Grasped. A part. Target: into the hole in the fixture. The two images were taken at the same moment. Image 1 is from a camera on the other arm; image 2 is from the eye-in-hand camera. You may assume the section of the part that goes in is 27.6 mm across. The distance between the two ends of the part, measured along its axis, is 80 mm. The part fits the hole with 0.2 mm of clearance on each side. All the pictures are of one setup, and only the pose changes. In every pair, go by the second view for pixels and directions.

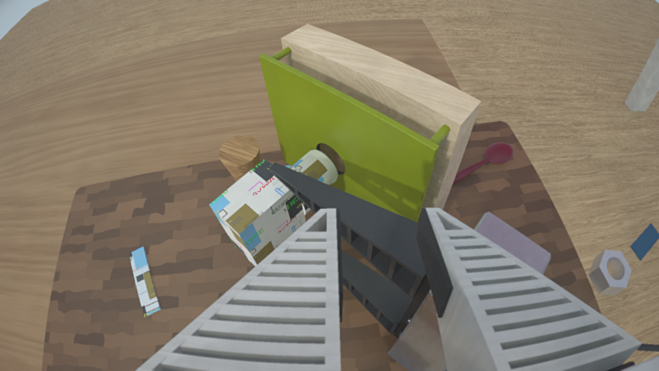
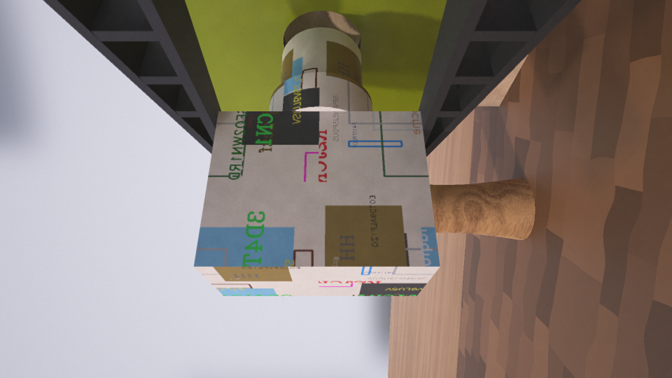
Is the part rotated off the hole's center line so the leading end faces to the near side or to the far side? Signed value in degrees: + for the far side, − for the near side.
0
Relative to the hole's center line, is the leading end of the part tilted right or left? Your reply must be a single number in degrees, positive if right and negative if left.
0
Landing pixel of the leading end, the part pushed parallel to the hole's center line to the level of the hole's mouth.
[322, 43]
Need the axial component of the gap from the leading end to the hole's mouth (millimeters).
6.9 mm

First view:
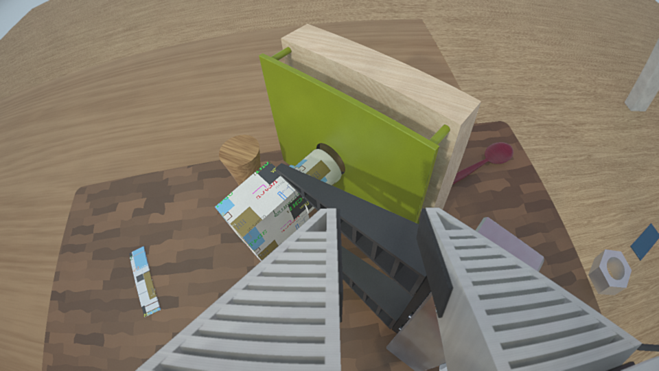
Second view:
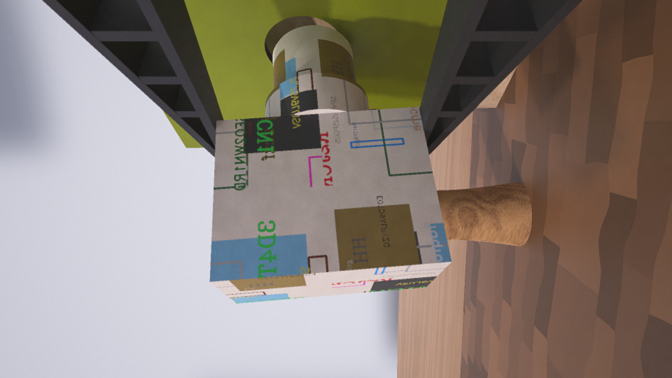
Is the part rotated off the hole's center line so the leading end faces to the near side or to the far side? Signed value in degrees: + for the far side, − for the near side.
-2
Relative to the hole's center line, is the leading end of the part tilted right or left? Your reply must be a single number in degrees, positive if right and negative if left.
-5
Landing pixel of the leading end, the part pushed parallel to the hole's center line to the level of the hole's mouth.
[312, 49]
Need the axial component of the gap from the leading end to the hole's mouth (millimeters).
2.6 mm

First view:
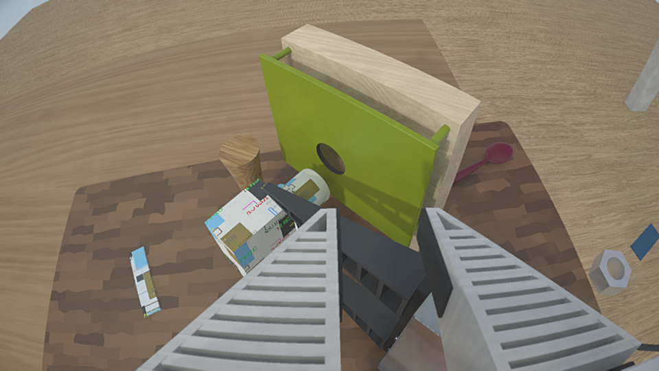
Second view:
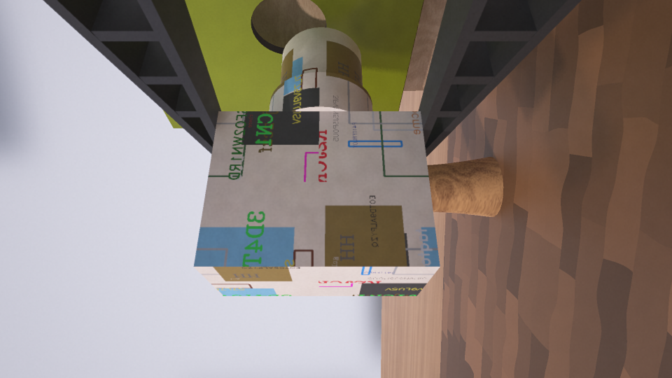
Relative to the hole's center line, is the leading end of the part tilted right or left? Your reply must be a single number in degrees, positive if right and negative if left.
2
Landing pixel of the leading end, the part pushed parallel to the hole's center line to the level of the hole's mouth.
[321, 25]
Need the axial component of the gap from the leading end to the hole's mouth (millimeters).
16.2 mm
